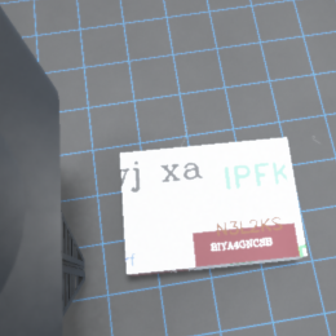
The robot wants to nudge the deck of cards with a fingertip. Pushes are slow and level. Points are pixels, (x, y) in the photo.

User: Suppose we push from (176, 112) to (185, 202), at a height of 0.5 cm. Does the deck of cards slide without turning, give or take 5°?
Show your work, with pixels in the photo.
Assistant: In the photo, it goes mostly down.
The center of mass is at (209, 206).
The push's line passes left of the center of mass.
Pushing down, left of the center of mass, turns it counterclockwise.
Answer: No.
